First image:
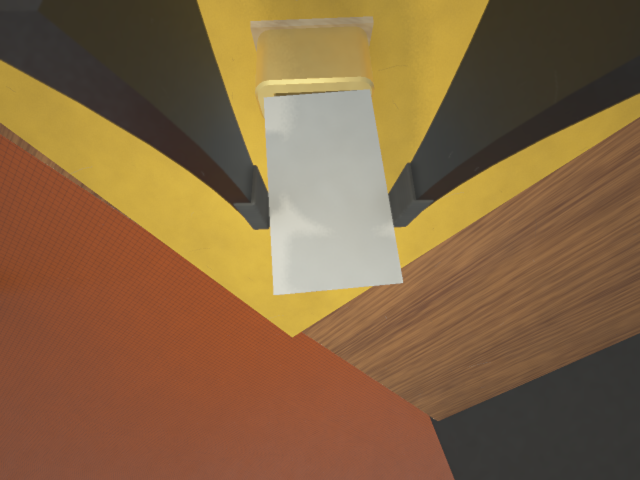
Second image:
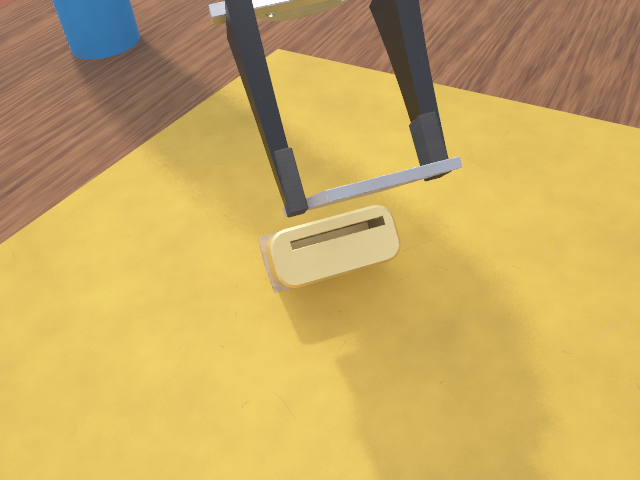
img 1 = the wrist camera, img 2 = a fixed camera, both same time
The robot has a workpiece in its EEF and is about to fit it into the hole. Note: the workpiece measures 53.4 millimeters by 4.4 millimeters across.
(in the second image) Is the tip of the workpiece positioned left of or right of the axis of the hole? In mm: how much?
6.6 mm left

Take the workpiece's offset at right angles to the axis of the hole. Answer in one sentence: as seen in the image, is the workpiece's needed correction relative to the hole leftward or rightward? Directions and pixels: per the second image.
Its needed correction is rightward.

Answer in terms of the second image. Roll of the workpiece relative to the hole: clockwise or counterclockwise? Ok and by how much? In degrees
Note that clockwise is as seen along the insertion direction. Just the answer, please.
0°

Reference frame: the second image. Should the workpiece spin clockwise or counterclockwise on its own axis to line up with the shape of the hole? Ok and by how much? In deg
0°

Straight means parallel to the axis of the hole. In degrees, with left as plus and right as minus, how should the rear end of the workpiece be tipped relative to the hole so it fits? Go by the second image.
+4°

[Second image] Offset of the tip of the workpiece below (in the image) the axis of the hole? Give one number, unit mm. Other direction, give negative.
-15.8

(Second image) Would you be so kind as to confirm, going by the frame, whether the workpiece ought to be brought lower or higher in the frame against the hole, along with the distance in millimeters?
Lower, 15.8 mm

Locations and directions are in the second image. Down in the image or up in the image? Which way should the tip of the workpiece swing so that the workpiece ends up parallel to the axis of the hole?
Down

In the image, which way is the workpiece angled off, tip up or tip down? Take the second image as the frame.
Tip up
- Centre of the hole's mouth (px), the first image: (319, 95)
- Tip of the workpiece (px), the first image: (317, 96)
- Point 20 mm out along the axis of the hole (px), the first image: (320, 122)
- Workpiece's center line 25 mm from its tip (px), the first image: (321, 139)
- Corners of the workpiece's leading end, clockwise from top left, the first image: (263, 97), (369, 88), (367, 96), (265, 104)
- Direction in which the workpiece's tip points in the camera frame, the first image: [-0.09, -0.97, 0.22]
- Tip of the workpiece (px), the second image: (332, 199)
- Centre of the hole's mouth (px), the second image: (338, 232)
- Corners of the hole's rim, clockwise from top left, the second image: (290, 241), (383, 216), (385, 224), (292, 250)
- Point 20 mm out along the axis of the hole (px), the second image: (345, 230)
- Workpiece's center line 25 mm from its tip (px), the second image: (345, 195)
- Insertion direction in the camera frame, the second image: [-0.14, 0.04, 0.99]
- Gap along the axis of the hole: 19.4 mm
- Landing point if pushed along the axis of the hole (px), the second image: (326, 204)
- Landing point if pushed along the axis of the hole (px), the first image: (315, 67)

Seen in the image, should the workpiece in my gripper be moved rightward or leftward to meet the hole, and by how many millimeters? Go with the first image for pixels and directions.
Rightward, 1.3 mm

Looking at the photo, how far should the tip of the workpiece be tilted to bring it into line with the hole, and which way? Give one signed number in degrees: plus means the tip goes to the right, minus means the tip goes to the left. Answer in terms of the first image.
3°
